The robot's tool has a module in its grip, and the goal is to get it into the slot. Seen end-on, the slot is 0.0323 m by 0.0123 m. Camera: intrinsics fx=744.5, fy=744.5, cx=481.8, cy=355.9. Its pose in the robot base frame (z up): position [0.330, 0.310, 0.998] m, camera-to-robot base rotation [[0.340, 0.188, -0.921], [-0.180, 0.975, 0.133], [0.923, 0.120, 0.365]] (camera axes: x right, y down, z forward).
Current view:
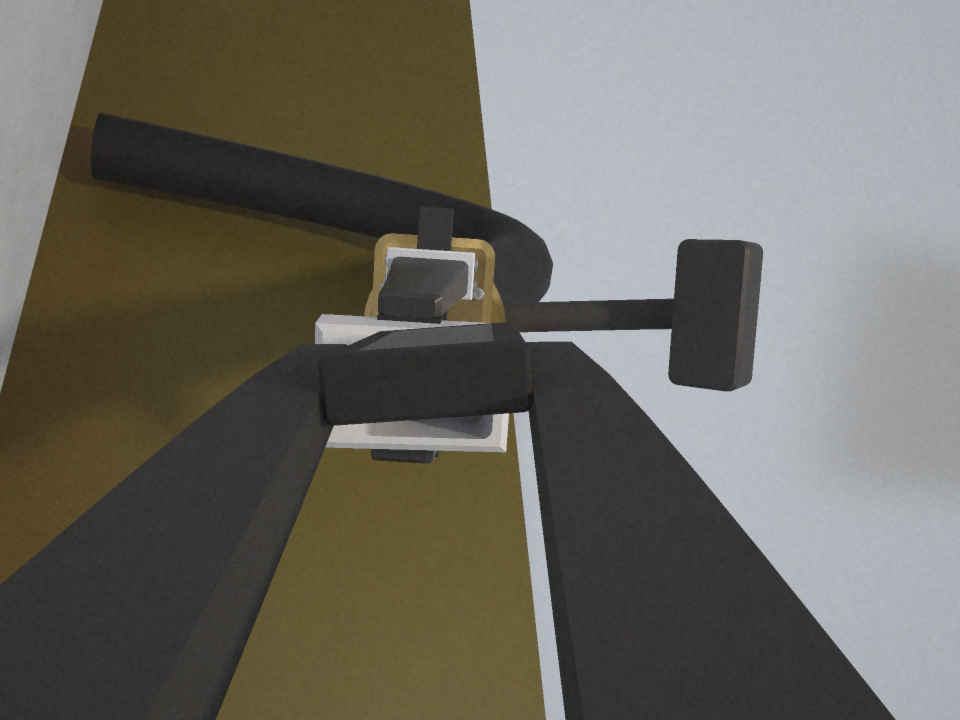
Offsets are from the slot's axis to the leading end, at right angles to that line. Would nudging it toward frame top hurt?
Yes
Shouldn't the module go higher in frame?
No
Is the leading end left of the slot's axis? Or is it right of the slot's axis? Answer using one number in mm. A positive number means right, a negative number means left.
+2.7
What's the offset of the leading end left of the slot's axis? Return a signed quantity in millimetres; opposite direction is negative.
-2.7
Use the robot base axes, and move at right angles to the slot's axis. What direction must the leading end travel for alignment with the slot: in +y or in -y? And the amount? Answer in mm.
+y, 19.3 mm
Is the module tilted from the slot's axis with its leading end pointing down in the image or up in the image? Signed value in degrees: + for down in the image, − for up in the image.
+4
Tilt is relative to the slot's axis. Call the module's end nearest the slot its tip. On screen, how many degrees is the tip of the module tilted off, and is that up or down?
4°, down
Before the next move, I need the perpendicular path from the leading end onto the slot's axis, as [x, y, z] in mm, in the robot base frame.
[0.2, 19.3, 0.8]
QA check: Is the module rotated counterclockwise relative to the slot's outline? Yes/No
Yes
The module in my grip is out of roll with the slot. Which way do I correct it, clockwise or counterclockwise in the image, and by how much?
Clockwise, by 8°.
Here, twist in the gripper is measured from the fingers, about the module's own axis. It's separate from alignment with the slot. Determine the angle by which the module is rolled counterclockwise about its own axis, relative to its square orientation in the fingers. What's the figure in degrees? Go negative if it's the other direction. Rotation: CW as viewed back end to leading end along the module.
+3
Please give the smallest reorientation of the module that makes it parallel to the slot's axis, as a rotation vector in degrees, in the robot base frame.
[0, -9, 2]
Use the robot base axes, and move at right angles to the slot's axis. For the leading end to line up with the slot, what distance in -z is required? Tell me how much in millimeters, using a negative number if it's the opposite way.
-0.8
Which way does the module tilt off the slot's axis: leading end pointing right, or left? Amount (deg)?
Right, 8 degrees
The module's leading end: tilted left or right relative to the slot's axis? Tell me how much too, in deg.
Right, 8 degrees
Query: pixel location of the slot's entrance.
[428, 413]
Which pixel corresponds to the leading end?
[446, 349]
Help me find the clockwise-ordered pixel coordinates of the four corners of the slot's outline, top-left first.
[363, 386], [494, 391], [491, 439], [361, 435]
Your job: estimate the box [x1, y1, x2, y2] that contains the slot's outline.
[361, 386, 494, 439]
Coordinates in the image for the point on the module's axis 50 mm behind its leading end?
[428, 380]
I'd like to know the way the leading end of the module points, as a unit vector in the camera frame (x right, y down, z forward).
[0.01, -0.10, 1.00]
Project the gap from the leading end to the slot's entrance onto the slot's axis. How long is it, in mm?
Hard to tell when looking along the axis: about 17 to 36 mm. A side view would settle it.
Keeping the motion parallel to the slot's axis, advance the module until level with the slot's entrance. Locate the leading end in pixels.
[438, 336]
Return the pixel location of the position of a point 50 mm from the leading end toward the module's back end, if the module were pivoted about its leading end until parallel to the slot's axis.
[476, 400]
